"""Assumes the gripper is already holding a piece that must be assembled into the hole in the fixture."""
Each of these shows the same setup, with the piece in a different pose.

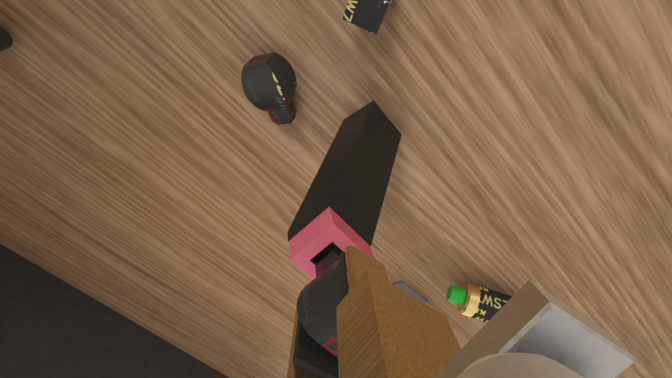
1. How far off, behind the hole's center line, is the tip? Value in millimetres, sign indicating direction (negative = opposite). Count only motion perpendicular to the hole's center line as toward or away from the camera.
-0.1
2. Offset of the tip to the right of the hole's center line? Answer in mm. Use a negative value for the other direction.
0.0
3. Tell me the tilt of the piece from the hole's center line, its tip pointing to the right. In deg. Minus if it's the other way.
0
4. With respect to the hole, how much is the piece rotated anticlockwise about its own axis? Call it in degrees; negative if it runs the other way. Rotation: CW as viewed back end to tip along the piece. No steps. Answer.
0
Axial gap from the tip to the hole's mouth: 0.2 mm

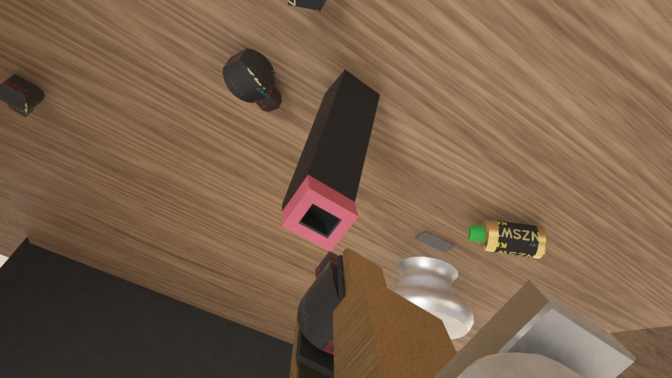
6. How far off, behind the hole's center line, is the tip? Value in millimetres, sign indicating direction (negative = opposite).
3.6
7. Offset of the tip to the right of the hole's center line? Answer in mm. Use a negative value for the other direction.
4.4
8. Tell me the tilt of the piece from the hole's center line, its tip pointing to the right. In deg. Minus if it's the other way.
-2
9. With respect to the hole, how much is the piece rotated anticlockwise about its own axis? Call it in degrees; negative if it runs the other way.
0
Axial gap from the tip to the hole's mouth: 29.6 mm

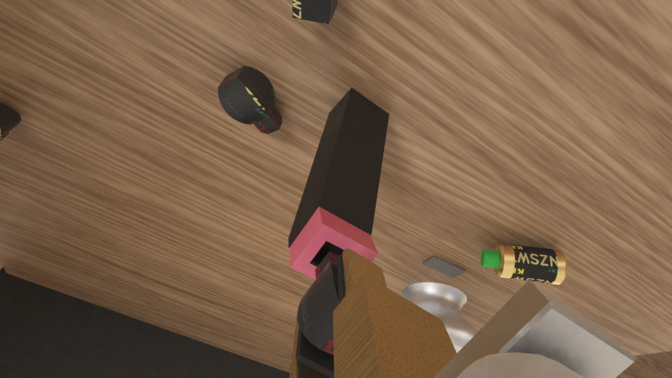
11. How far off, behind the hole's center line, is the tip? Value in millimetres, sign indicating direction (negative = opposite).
0.0
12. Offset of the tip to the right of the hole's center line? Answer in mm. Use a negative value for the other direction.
0.0
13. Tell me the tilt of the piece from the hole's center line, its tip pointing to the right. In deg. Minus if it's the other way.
0
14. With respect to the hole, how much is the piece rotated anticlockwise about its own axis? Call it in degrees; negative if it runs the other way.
0
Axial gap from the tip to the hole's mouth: 1.4 mm

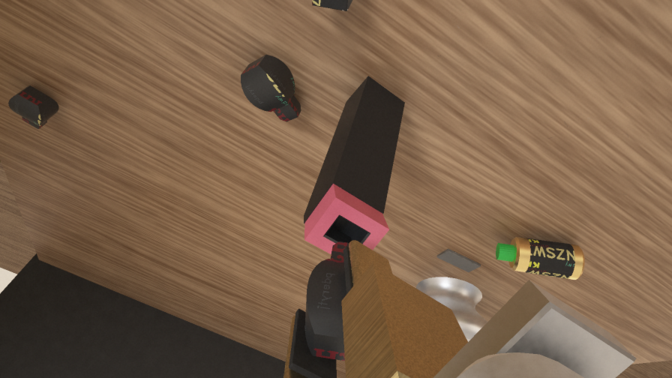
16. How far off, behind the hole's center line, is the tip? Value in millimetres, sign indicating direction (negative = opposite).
0.2
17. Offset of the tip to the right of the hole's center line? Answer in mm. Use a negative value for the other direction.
0.2
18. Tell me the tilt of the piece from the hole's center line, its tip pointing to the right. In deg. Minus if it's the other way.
13
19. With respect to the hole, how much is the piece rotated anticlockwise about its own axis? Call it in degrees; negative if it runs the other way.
30
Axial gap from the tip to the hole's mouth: 12.0 mm

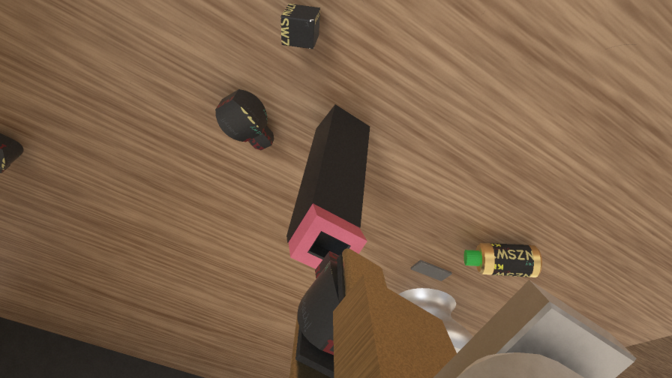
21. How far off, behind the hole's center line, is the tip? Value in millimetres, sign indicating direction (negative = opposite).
-5.2
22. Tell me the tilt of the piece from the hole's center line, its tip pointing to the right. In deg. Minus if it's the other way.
4
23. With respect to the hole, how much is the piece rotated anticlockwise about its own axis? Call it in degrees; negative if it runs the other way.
-1
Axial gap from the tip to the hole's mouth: 21.7 mm
